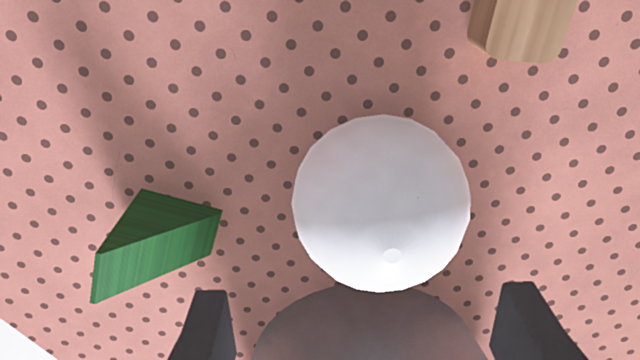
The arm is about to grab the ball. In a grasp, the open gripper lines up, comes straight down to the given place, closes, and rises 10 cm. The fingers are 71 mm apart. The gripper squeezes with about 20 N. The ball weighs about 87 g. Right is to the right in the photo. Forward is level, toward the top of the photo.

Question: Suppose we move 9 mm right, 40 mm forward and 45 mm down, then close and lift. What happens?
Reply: It slips out as the fingers close.

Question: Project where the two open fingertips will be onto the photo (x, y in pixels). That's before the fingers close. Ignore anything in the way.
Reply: (273, 124) and (496, 117)

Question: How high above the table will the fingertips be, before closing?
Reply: 43 mm
